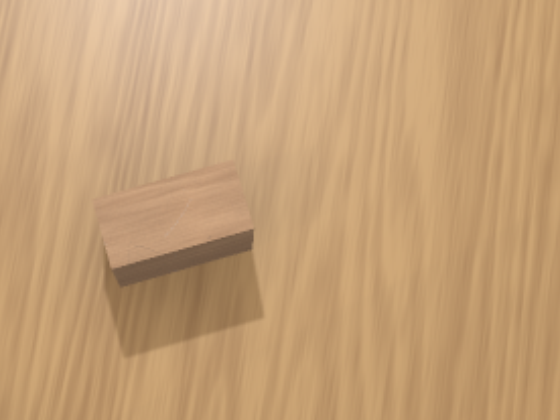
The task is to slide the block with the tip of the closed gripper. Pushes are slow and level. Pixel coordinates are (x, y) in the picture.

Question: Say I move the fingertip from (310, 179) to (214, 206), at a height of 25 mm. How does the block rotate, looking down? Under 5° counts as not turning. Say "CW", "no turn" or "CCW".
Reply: no turn
